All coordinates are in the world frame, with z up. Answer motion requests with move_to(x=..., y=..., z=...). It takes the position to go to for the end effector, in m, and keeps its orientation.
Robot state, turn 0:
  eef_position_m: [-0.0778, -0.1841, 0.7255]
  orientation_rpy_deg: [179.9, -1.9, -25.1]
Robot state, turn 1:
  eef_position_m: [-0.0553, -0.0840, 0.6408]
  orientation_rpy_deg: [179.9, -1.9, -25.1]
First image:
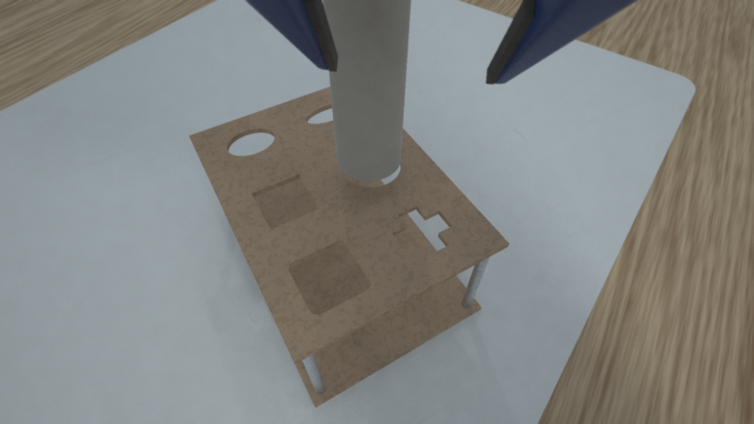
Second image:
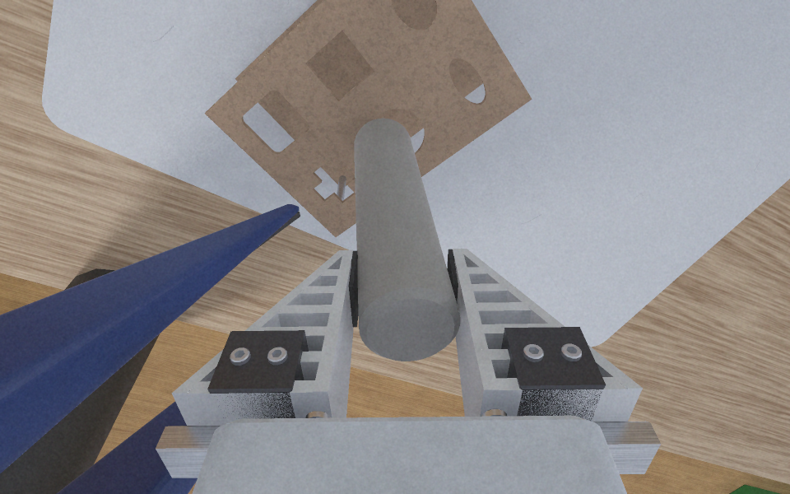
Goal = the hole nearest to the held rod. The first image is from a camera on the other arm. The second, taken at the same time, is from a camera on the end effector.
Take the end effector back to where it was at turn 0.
move_to(x=-0.0778, y=-0.1841, z=0.7255)

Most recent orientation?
[179.9, -1.9, -25.1]

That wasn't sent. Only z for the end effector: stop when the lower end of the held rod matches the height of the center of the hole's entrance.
move_to(x=-0.0553, y=-0.0840, z=0.6312)
